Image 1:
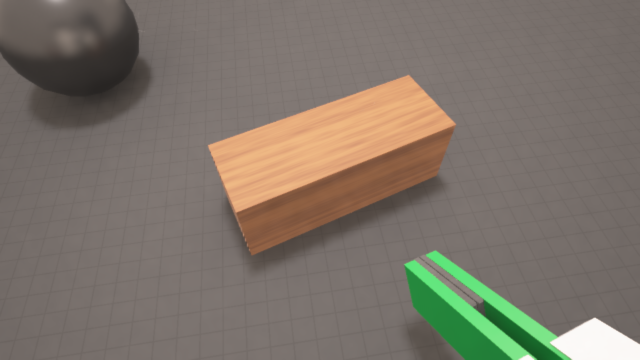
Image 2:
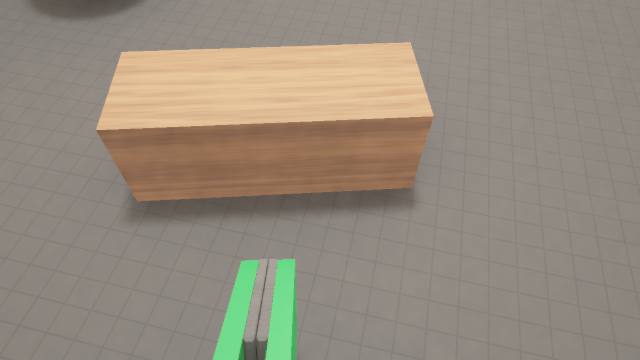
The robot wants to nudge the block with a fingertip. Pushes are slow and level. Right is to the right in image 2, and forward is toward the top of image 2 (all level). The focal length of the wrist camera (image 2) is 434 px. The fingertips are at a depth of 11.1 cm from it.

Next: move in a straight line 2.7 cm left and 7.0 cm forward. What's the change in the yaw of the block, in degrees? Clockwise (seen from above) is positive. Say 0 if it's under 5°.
24

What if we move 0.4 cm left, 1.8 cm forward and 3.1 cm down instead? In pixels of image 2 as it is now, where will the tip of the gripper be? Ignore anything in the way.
[268, 277]

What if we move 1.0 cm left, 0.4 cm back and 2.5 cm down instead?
[241, 337]

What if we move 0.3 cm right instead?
[282, 291]
